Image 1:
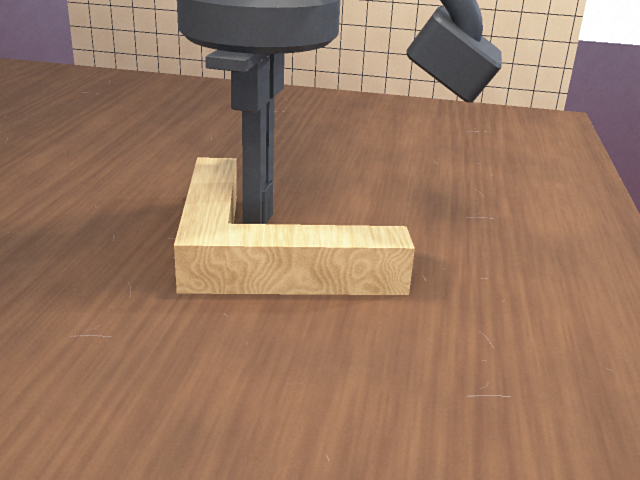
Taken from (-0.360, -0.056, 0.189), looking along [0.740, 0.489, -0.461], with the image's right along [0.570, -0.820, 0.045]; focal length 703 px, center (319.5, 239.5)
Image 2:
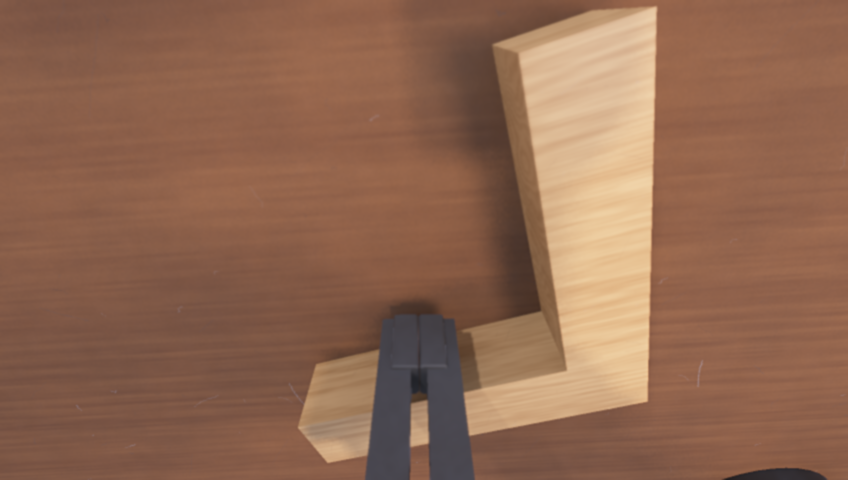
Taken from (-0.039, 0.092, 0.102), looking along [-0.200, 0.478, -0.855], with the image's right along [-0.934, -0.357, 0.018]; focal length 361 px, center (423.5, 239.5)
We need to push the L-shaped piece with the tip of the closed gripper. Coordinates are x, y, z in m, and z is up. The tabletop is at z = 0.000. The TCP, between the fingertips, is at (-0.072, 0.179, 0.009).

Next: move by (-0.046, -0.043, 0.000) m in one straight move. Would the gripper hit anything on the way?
Yes.

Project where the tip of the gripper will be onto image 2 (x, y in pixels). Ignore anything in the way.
(599, 270)

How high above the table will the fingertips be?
0.009 m
